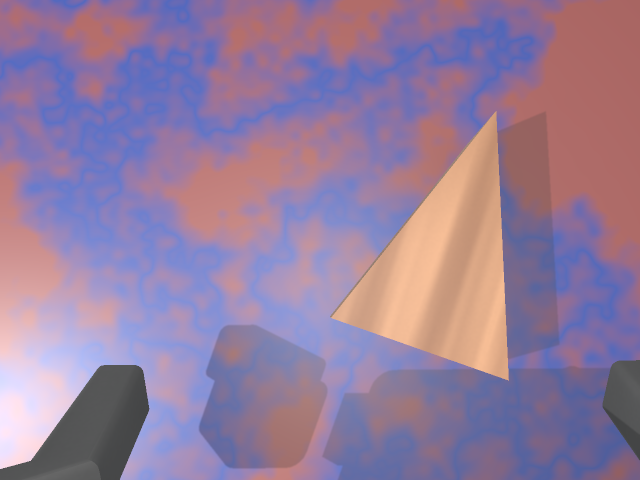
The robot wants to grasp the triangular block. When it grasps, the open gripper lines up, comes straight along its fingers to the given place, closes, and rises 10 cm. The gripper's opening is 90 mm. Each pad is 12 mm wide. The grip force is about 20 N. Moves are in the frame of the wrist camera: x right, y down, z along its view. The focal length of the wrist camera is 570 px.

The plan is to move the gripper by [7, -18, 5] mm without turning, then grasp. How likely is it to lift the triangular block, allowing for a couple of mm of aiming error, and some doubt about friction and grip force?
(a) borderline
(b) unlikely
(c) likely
a

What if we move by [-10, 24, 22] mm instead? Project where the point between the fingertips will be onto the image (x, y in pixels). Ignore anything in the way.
[323, 465]

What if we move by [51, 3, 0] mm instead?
[638, 404]

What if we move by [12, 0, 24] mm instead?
[416, 362]

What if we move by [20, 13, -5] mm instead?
[485, 463]
